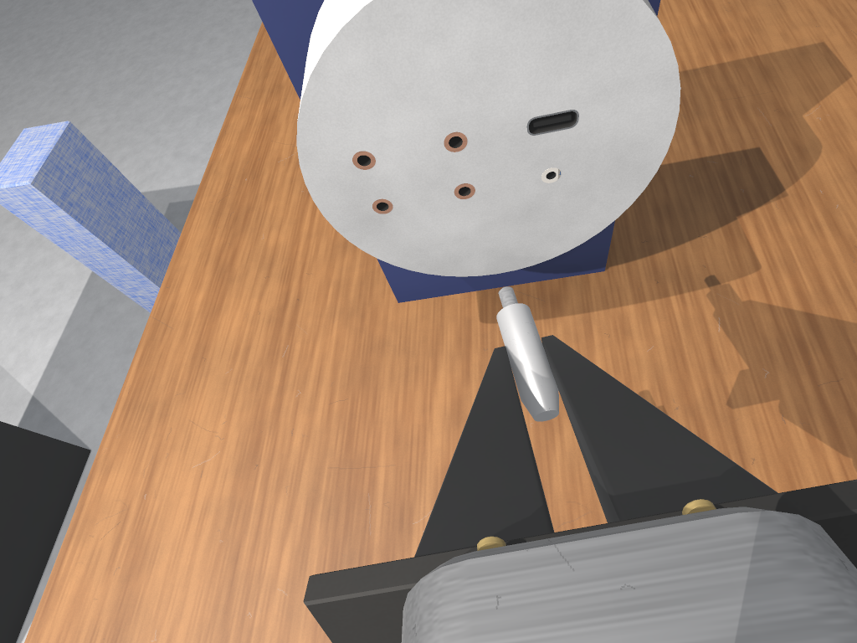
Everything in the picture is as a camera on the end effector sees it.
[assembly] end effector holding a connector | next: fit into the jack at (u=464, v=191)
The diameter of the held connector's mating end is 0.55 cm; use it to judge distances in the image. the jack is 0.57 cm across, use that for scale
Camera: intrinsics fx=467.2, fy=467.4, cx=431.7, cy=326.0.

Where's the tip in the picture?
(505, 290)
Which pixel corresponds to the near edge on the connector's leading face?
(505, 286)
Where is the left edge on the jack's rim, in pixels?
(458, 192)
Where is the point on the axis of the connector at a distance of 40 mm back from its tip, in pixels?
(537, 387)
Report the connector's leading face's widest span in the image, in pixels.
11 px
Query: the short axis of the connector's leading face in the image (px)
6 px
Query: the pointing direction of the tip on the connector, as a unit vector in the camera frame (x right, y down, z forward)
[-0.16, -0.81, 0.57]
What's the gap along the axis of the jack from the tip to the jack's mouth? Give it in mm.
65.6 mm
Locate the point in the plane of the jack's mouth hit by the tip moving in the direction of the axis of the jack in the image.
(485, 165)
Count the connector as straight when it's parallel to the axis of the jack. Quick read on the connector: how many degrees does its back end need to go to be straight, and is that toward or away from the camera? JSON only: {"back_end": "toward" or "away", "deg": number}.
{"back_end": "away", "deg": 4}
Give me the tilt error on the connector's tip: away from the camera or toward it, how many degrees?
Away from the camera, 4°
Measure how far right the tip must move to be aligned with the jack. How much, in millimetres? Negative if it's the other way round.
-10.7
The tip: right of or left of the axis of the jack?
Right
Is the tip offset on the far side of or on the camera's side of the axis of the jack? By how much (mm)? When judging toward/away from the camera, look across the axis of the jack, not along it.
Camera's side, 12.9 mm
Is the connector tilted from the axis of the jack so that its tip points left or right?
Left
